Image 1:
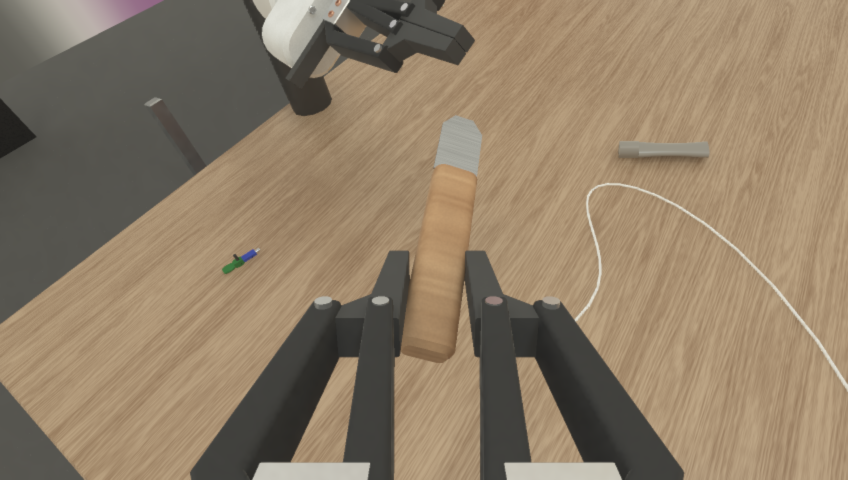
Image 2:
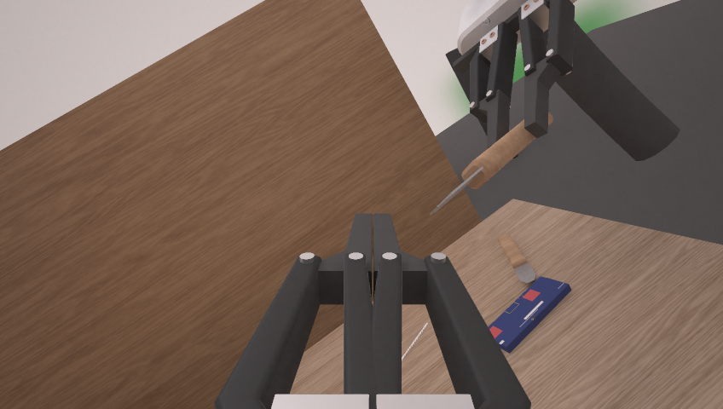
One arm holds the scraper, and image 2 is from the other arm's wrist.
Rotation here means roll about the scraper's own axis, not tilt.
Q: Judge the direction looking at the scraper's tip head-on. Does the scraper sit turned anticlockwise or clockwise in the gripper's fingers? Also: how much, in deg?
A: anticlockwise, 16.1 deg

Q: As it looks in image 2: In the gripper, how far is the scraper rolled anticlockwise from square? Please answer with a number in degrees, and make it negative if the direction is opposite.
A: 16.1

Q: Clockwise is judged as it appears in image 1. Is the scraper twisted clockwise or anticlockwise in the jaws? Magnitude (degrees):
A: clockwise, 16.1 deg

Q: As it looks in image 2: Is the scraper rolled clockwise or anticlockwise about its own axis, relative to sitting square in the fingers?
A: anticlockwise
